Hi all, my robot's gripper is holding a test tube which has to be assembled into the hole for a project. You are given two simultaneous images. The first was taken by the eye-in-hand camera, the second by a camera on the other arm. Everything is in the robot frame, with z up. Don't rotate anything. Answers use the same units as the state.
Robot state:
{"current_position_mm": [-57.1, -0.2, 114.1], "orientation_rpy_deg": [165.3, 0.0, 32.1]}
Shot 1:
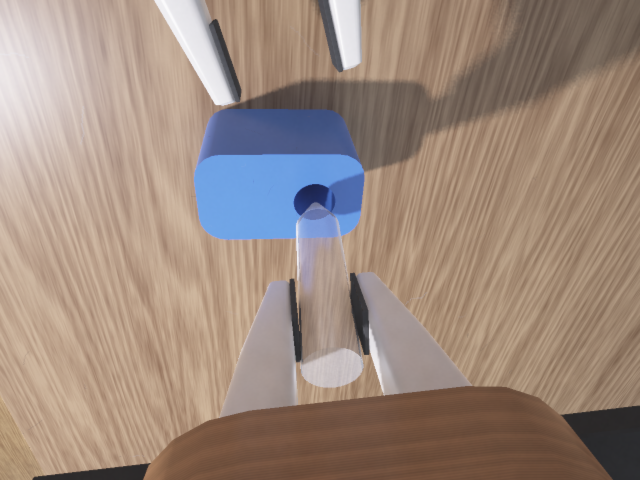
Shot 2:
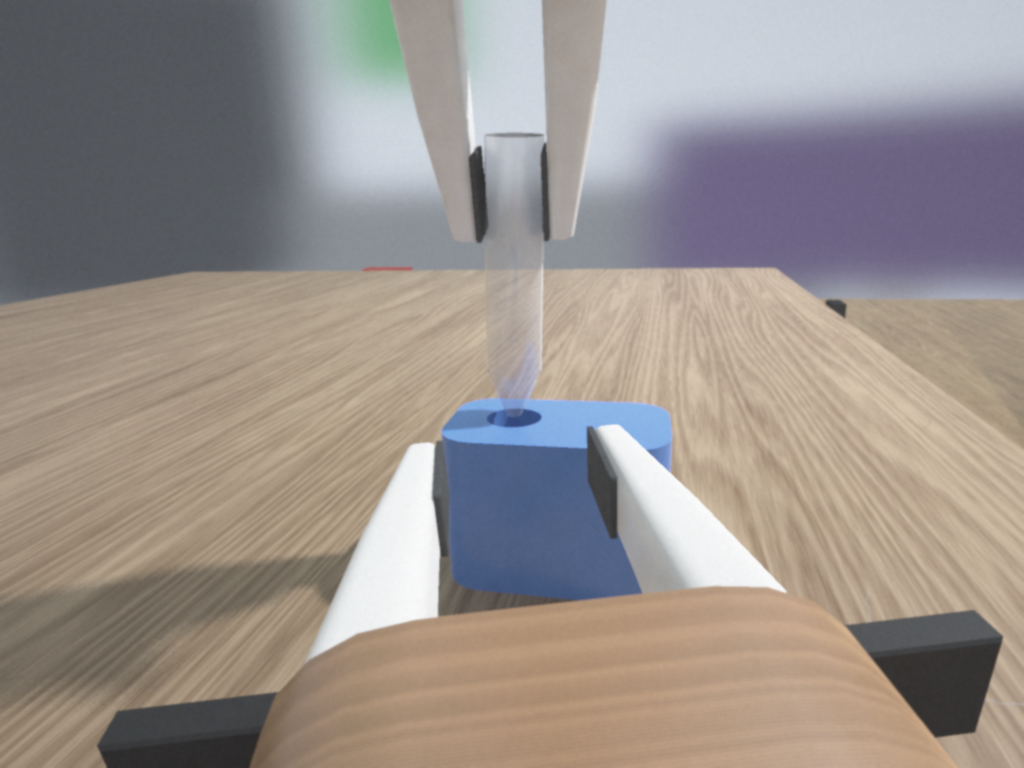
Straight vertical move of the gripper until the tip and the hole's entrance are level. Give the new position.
[-57.1, -0.2, 113.9]
